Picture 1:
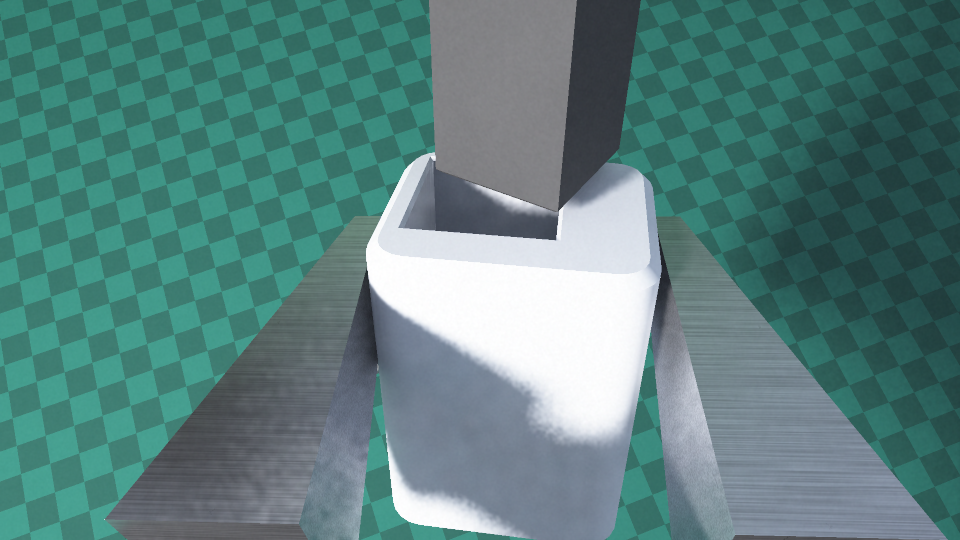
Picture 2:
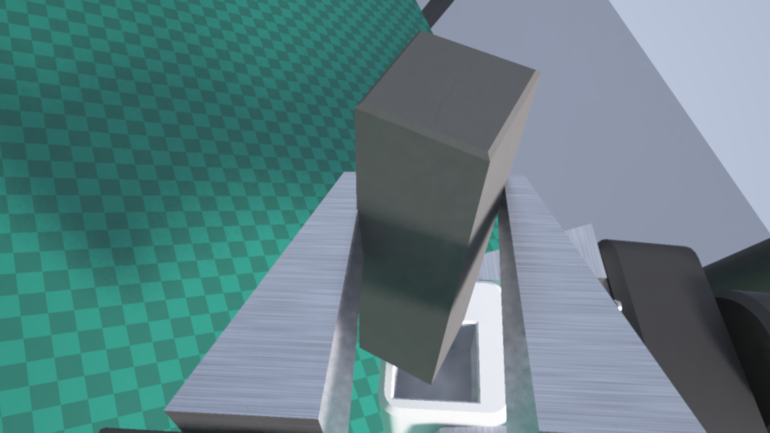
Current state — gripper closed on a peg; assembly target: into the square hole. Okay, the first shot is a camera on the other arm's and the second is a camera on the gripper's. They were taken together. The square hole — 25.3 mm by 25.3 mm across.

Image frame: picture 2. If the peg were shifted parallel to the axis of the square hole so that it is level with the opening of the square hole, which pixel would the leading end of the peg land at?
[412, 338]
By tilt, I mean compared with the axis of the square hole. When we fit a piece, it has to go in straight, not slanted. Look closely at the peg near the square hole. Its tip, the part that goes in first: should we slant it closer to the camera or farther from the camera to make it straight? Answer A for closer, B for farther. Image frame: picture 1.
A
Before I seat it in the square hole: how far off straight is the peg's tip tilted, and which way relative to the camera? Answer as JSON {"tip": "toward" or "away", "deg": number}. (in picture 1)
{"tip": "away", "deg": 4}
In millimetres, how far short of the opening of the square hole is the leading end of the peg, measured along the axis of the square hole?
2.8 mm
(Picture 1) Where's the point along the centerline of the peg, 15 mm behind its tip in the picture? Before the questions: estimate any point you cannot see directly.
[533, 86]
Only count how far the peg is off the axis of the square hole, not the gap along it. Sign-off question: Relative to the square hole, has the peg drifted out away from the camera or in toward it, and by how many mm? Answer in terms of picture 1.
Out away from the camera, 6.9 mm
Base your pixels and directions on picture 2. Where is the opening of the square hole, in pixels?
[436, 358]
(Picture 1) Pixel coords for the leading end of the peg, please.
[529, 163]
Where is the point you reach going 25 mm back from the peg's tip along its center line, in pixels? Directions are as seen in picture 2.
[418, 296]
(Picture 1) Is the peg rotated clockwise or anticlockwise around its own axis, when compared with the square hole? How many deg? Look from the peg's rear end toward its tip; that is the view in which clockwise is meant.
24 deg clockwise
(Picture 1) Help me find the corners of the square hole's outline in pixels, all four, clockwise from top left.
[433, 157], [563, 166], [556, 238], [403, 226]
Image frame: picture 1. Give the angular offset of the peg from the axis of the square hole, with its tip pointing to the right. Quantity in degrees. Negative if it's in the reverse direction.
0
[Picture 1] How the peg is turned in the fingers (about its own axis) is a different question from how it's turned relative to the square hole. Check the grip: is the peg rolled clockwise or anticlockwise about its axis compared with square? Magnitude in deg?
24 deg clockwise
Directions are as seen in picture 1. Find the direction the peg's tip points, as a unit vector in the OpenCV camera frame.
[0.00, 0.77, 0.64]
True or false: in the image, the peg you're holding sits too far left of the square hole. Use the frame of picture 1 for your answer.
False
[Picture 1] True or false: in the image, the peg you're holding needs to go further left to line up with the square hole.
True
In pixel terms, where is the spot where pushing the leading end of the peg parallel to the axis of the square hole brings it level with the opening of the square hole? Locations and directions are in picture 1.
[528, 176]
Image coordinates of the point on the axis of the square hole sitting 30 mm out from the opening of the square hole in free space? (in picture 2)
[439, 315]
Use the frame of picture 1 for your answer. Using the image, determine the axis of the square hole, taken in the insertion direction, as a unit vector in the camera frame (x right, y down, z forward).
[0.00, 0.81, 0.58]
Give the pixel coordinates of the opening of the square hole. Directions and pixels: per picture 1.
[489, 194]
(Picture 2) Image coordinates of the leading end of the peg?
[412, 334]
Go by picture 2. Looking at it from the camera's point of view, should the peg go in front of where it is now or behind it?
front
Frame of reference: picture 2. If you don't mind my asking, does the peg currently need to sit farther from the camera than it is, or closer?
closer
